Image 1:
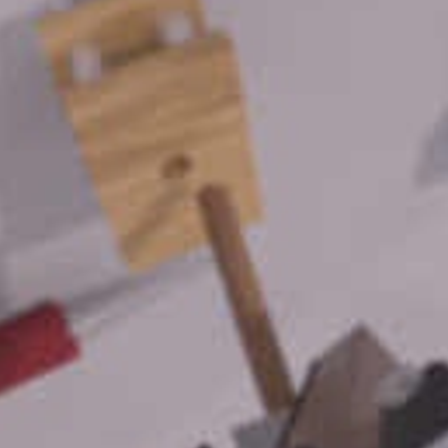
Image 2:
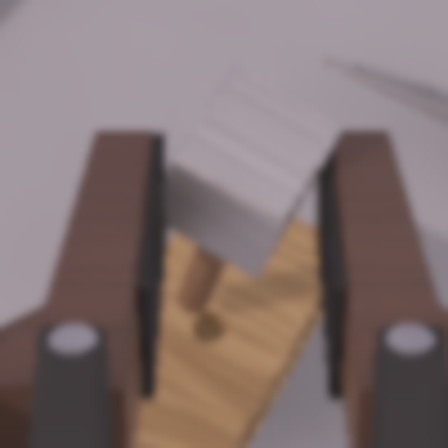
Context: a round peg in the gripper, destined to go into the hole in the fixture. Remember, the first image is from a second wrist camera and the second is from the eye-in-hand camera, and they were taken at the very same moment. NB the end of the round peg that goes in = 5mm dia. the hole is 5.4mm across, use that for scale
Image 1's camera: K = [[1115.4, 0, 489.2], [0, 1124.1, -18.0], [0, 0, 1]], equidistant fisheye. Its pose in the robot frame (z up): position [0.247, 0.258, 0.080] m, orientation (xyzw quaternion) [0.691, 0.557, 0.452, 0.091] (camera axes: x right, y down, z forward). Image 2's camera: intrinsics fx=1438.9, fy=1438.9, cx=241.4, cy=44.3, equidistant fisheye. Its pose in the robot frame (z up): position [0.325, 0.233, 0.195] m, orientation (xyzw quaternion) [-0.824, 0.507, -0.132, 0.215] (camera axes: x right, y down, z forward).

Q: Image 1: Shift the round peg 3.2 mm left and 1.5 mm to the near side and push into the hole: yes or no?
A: No. Swing the round peg's tail end 9° right and 3° to the near side, pivoting on its tip. Then make that move, and guide it straight in.
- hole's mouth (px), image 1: (175, 167)
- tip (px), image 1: (210, 190)
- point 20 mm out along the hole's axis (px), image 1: (227, 270)
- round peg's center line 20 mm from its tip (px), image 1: (248, 307)
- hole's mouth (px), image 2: (209, 327)
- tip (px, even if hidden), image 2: (192, 300)
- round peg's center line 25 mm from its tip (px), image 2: (217, 242)
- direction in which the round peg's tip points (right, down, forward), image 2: [-0.17, 0.48, 0.86]
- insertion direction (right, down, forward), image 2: [0.00, 0.49, 0.87]
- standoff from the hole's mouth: 5.5 mm
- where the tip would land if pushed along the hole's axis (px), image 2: (193, 311)
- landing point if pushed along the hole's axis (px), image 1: (196, 163)
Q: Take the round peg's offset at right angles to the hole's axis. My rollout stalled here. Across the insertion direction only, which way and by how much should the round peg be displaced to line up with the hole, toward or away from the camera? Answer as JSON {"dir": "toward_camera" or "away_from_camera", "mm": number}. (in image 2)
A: {"dir": "toward_camera", "mm": 2.8}
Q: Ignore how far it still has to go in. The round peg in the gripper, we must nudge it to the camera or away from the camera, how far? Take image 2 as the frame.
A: To the camera, 2.8 mm.
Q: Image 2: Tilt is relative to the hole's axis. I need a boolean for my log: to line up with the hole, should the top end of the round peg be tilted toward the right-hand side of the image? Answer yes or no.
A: no
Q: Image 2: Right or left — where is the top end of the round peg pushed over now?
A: It is pushed over to the right.
